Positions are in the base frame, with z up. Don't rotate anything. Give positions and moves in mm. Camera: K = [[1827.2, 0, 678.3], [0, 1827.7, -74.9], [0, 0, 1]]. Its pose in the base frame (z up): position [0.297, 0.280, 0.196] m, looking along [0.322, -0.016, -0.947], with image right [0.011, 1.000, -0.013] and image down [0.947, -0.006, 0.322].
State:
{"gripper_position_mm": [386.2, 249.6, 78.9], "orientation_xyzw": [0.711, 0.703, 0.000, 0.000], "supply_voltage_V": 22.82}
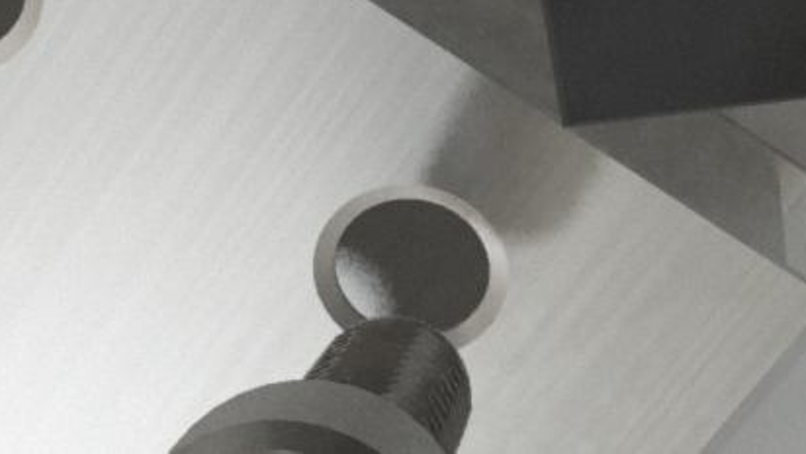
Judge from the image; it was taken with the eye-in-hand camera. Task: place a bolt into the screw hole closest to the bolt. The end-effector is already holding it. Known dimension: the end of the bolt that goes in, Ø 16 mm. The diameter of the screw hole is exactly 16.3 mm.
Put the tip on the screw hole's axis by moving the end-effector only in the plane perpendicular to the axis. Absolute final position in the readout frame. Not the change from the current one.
[381.2, 249.5, 78.9]
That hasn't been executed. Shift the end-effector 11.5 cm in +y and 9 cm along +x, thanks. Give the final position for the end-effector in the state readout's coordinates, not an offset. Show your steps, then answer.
Now at [386.2, 249.6, 78.9]
Move by [90.0, 115.0, 0.0]
x: 386.2 + 90.0 = 476.2
y: 249.6 + 115.0 = 364.6
z: 78.9 + 0.0 = 78.9
=> [476.2, 364.6, 78.9]
